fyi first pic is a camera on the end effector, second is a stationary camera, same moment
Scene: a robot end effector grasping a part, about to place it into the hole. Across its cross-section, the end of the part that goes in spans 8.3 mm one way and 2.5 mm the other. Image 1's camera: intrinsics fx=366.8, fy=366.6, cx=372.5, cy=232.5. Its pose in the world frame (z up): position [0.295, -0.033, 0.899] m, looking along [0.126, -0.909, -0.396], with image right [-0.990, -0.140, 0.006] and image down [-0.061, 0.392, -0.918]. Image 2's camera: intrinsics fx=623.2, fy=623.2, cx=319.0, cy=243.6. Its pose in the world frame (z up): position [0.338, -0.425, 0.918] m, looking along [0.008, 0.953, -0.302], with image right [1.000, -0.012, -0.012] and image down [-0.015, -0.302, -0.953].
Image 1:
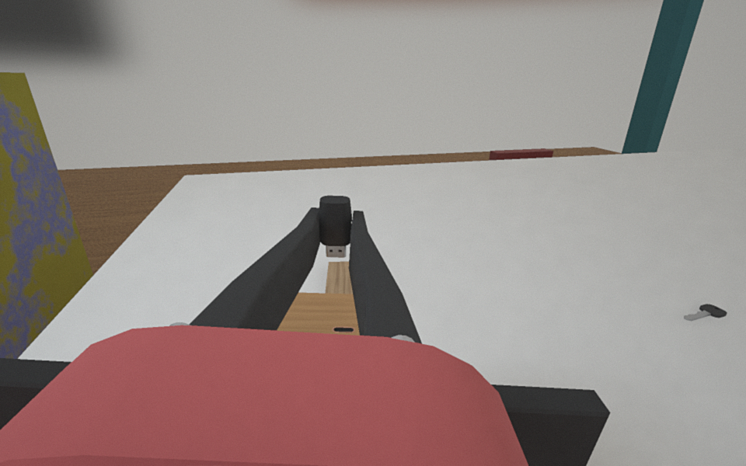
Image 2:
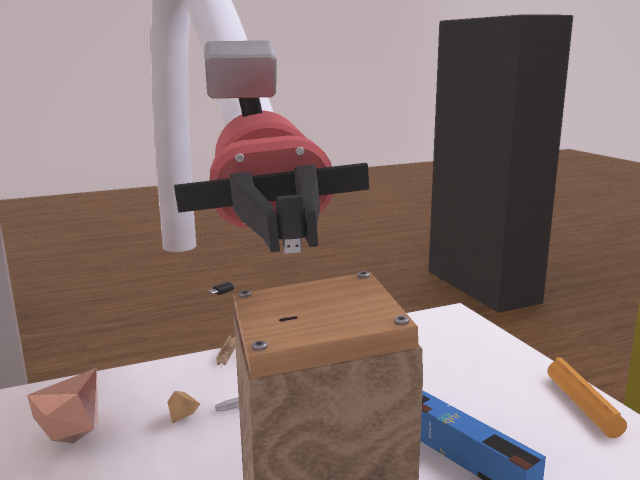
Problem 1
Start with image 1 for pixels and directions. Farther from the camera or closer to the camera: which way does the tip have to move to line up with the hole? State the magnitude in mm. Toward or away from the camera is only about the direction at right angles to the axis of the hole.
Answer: closer, 4 mm
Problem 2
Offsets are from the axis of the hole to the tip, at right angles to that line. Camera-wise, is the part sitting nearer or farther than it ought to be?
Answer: farther
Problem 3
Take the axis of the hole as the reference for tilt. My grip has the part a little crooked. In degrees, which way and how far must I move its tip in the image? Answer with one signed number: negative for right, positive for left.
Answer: 3°
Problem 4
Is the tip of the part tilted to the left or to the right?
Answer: The tip is tilted to the right.
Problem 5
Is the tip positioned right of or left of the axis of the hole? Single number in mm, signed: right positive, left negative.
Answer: -5
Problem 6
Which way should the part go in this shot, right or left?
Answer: It should go right.
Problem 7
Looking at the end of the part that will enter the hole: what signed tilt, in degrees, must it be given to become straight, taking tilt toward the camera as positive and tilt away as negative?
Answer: 5°
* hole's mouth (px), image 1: [343, 329]
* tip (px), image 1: [336, 256]
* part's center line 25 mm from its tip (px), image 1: [335, 199]
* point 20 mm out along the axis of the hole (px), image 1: [345, 290]
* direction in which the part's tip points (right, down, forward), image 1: [-0.03, 0.88, 0.48]
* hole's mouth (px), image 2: [288, 318]
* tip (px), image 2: [292, 252]
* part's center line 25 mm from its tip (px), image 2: [289, 196]
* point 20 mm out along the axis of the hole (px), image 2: [283, 279]
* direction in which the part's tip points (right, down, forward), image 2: [0.05, 0.97, 0.22]
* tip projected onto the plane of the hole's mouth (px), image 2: [299, 320]
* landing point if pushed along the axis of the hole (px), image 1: [333, 323]
